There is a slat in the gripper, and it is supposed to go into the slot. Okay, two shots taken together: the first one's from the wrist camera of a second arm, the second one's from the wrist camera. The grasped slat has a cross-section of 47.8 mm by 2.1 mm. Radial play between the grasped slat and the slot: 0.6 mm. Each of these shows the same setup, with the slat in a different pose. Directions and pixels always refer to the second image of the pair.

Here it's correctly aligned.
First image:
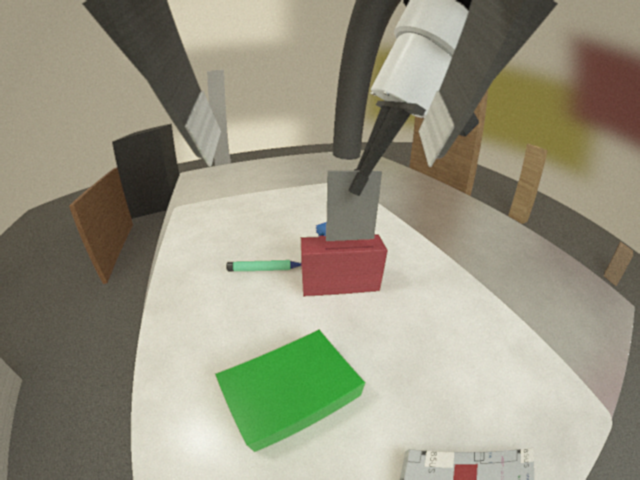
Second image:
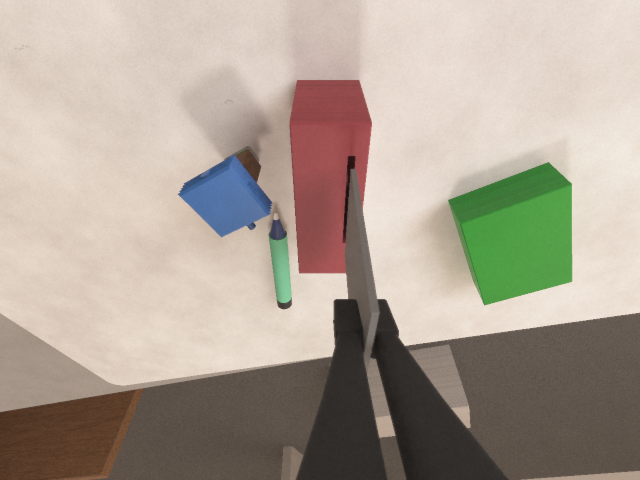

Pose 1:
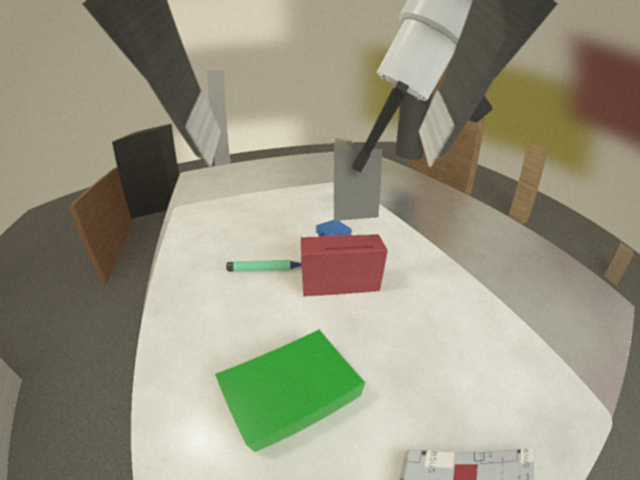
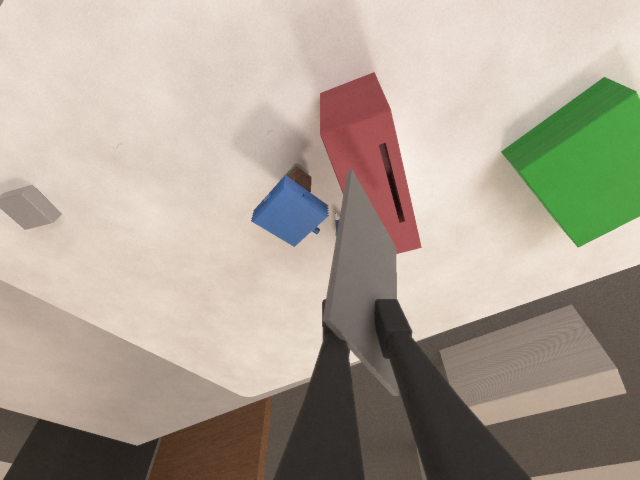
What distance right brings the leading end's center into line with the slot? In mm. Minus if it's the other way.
11.5
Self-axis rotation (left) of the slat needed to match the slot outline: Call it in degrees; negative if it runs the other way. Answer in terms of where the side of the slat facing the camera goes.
-9.6
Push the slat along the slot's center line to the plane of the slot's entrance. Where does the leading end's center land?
(367, 181)
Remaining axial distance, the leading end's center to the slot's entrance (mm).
26.0 mm
